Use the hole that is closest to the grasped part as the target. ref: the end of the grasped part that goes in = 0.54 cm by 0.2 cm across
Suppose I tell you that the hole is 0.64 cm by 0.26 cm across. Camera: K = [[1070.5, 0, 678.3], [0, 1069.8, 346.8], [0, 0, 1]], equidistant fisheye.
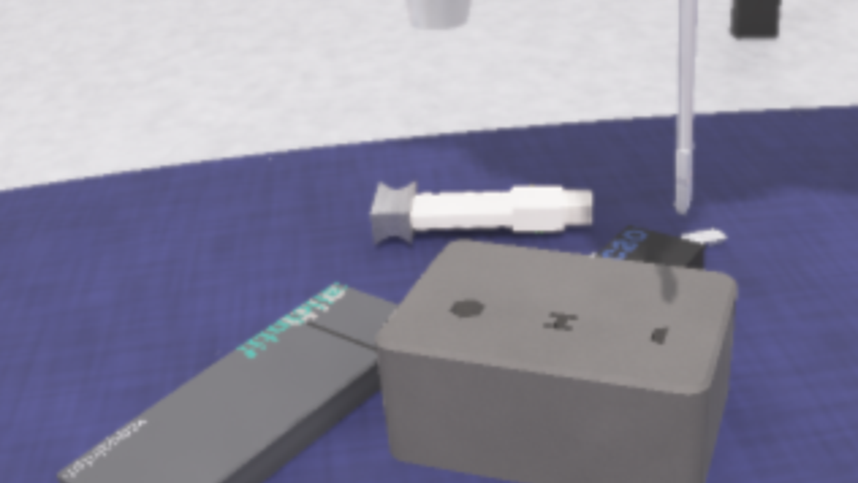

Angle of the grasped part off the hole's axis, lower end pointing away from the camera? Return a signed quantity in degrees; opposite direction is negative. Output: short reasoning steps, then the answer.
Lower end at (682, 210)
30 mm back along its center line: (687, 36)
If it were straight, that would be at (692, 38)
The difference has a component of 1.4 px away from the camera
At about 1.81 px/mm, that's 1.4 / 1.81 = 0.8 mm
Its top leans asin(0.8 / 30) = 2° that way, so its lower end points towards the camera
Answer: -2
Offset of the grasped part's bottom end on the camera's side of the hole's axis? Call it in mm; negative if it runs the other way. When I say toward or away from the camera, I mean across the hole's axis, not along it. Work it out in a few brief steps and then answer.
Lower end at (682, 210), hole at (659, 335)
Gap along the axis ≈ 27.1 mm
Pushed straight in, it lands at (675, 346)
Its miss has a component of 9.9 px towards the camera
Scale that way ≈ 2.99 px/mm
Offset = 9.9 / 2.99 = 3.3 mm
Answer: 3.3
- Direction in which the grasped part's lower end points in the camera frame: [-0.02, 0.85, 0.52]
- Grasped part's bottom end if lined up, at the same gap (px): (665, 201)
